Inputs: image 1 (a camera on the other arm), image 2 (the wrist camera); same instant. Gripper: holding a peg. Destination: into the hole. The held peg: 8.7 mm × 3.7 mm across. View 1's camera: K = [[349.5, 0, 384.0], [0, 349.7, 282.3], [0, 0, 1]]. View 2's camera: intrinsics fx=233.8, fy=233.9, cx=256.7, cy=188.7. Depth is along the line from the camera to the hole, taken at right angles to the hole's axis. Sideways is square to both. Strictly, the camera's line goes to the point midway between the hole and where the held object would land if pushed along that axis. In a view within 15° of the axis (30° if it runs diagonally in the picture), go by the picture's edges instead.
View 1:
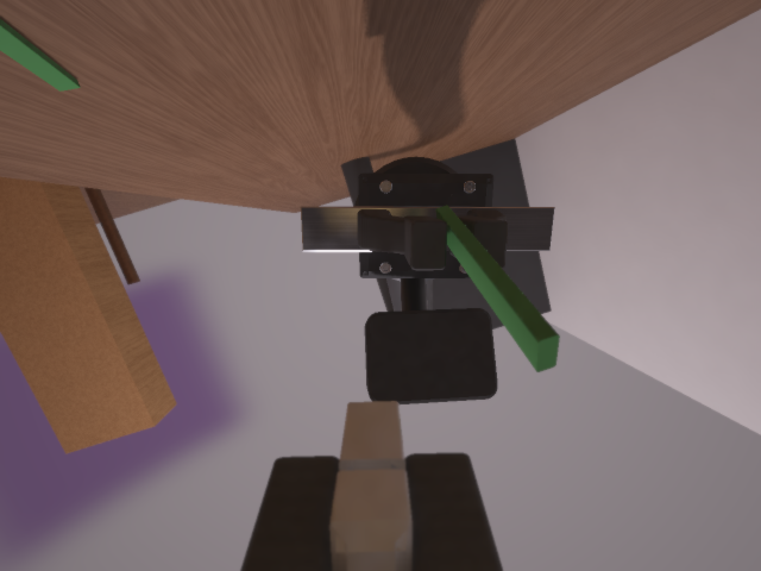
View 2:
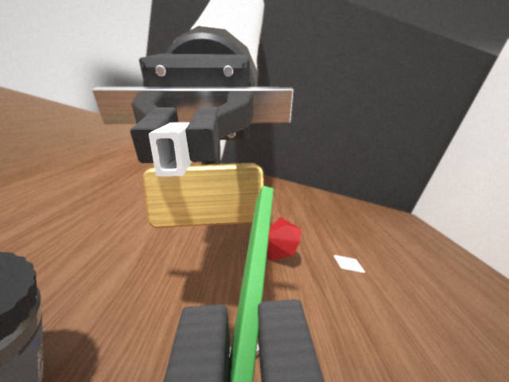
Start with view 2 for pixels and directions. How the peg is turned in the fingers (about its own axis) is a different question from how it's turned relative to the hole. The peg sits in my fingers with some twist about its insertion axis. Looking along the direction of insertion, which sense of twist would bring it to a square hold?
Counterclockwise
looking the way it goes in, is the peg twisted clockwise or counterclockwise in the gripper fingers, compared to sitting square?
clockwise
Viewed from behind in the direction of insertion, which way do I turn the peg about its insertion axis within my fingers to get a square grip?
Anticlockwise
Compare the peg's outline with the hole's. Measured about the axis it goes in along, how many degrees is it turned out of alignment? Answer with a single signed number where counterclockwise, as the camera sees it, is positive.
-16 degrees
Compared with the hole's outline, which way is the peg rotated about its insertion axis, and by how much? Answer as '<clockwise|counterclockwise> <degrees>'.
clockwise 16
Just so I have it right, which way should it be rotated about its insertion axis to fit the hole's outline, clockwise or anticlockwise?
Anticlockwise
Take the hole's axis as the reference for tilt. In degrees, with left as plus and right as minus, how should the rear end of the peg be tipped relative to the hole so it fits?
-4°
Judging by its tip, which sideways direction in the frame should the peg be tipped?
Left
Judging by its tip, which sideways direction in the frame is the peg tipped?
Right
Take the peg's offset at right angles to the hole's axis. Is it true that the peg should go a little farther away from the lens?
No
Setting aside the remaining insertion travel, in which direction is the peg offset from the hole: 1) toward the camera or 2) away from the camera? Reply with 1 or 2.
2
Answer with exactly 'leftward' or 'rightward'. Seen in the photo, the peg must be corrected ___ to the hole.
leftward
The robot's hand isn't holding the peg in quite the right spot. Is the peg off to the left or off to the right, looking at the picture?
It's off to the right.
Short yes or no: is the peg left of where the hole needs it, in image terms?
No
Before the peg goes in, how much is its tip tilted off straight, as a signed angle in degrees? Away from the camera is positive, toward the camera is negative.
-26°
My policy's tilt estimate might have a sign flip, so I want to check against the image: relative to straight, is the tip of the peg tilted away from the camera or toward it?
The tip is tilted toward the camera.
